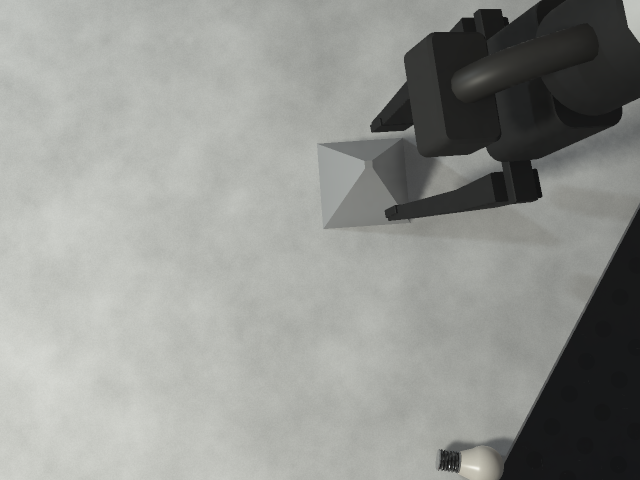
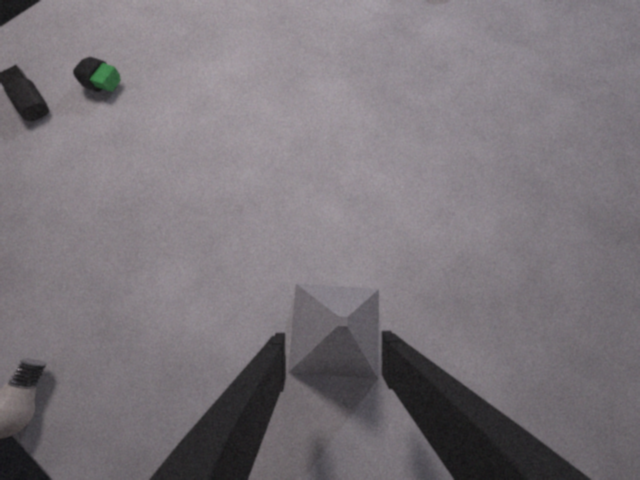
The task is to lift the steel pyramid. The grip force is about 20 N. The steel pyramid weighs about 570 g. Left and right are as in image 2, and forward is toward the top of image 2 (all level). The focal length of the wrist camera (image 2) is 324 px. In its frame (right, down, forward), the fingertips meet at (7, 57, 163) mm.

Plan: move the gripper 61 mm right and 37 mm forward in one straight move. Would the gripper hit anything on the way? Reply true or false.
true
